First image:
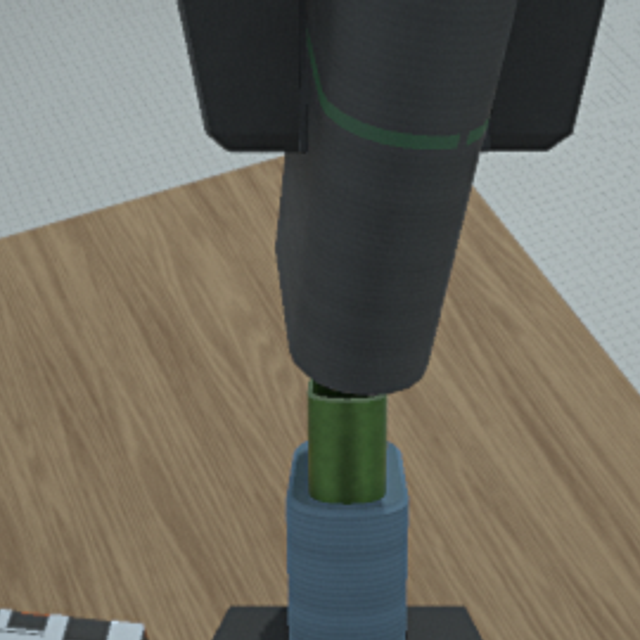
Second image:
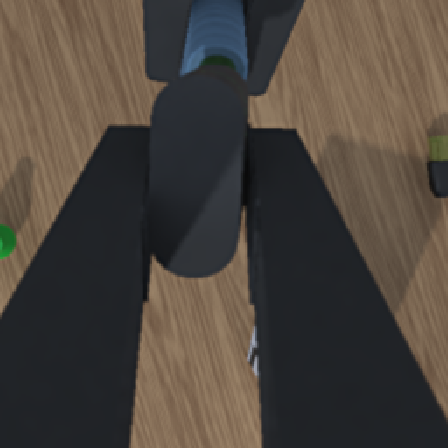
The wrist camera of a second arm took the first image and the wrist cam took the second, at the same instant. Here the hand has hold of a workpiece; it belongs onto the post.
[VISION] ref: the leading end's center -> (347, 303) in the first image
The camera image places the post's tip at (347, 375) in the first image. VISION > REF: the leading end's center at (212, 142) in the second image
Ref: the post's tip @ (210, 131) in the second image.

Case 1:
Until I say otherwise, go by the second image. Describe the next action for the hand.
Swing the workpiece's back end 4° right and 26° away from the camera, pivoting on its leading end. Turn it 9° clockwise, as seen from its back end. Move the workpiece 2.6 mm away from the camera. Then guide it straight on.
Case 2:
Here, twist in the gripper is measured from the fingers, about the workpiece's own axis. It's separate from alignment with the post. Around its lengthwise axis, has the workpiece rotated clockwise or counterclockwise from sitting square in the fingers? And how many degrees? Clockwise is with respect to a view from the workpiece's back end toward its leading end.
clockwise, 1°
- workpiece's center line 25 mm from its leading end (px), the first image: (394, 23)
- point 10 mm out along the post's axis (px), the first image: (347, 269)
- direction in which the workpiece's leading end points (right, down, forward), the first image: [-0.14, 0.67, 0.73]
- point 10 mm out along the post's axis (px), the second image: (210, 163)
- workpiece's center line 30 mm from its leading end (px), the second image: (197, 172)
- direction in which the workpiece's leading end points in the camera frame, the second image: [0.09, -0.09, 0.99]
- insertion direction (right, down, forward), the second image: [0.02, -0.51, 0.86]
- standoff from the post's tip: 7.3 mm
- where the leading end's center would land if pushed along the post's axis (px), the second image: (212, 120)
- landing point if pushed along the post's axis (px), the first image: (347, 381)
